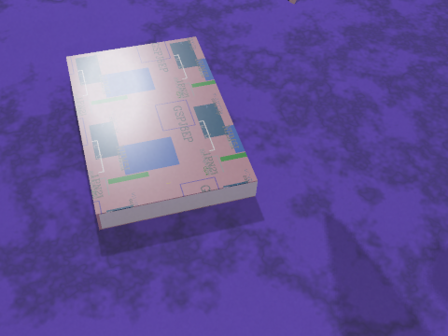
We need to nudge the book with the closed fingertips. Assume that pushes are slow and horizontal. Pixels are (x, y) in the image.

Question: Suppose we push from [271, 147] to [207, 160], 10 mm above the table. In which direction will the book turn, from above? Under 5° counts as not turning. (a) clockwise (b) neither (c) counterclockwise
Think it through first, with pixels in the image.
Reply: In the image, it goes mostly left.
The center of mass is at [153, 121].
The push's line passes below the center of mass.
Pushing left, below the center of mass, turns it clockwise.
Answer: a
